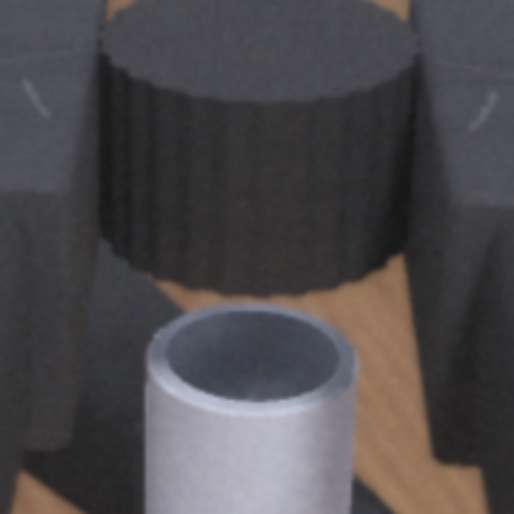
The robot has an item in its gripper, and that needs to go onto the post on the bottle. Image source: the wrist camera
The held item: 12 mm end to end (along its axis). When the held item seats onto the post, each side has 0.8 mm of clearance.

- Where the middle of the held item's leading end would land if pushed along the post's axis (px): (249, 378)
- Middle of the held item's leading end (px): (254, 221)
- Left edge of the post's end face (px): (146, 350)
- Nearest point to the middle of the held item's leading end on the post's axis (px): (257, 200)
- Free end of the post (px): (252, 354)
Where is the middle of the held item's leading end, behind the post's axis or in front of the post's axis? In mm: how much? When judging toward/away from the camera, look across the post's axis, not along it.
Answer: In front, 3 mm
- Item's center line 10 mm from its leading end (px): (257, 73)
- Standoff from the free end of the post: 11 mm
